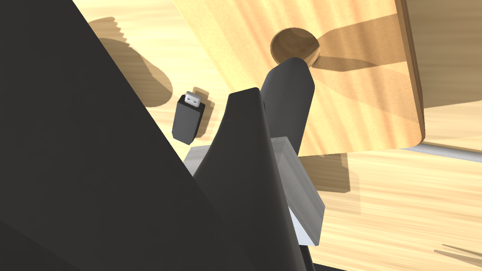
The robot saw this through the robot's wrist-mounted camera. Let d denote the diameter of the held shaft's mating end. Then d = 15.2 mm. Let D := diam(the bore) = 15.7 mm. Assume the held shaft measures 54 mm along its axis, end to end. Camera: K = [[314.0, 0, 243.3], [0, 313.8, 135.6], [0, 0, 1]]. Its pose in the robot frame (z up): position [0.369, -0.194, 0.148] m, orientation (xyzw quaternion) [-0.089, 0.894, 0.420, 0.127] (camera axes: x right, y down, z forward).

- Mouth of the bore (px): (295, 50)
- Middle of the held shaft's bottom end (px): (295, 67)
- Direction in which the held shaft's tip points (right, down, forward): [0.30, -0.73, 0.61]
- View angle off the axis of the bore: 34.8°
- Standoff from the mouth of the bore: 4 mm
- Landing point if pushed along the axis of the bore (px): (298, 60)
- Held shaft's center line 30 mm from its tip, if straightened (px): (272, 136)
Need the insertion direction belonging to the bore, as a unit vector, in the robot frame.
[0.00, 0.00, -1.00]
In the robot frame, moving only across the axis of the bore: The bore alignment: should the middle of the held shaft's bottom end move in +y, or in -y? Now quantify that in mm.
-y, 3 mm
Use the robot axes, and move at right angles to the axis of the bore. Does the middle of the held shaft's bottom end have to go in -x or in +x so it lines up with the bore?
+x
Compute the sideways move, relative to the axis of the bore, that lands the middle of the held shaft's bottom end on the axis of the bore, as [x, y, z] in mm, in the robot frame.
[1.6, -3.1, 0.0]
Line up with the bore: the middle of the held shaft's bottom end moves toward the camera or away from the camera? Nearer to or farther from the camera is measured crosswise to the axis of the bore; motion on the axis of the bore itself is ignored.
Toward
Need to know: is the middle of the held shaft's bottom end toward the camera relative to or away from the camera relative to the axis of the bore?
Away
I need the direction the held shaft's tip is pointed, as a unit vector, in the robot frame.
[0.00, 0.00, -1.00]
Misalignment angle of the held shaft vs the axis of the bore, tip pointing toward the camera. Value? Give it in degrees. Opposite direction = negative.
0.0
